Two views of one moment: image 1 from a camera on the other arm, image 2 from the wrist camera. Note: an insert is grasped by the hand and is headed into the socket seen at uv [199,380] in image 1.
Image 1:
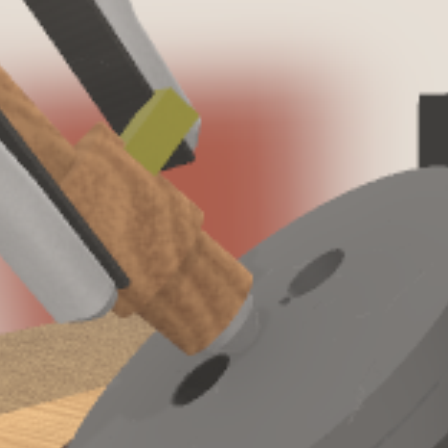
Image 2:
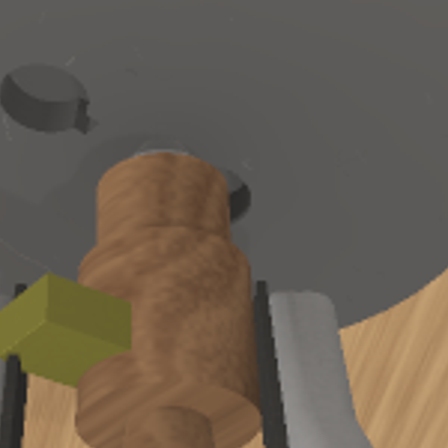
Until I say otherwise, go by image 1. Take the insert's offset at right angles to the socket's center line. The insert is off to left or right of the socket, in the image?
Right
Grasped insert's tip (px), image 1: (247, 338)
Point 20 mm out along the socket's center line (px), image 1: (109, 273)
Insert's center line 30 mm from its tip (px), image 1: (80, 196)
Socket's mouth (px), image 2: (205, 197)
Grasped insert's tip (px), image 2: (161, 151)
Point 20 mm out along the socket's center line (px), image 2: (190, 333)
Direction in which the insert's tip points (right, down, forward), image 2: [-0.01, -0.78, 0.63]
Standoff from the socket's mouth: 0.8 mm
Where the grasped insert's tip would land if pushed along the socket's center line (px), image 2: (162, 146)
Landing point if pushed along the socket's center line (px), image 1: (251, 343)

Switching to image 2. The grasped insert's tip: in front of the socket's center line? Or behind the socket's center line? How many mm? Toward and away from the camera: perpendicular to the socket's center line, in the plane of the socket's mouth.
In front, 7.5 mm
